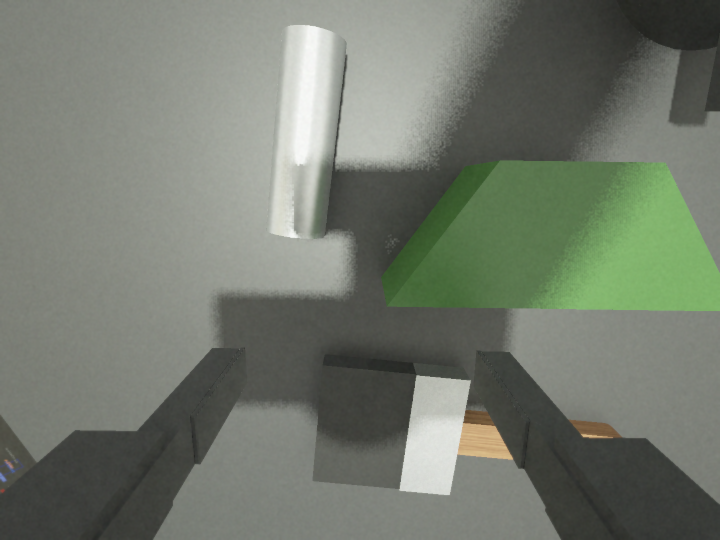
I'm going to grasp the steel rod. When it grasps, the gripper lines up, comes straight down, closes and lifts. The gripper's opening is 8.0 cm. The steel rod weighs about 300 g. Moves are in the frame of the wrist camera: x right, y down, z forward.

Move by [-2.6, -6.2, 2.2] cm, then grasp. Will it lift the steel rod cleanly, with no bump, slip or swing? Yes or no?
No

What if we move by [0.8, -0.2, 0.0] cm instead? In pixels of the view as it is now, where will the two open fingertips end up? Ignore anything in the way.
[268, 360] and [496, 363]
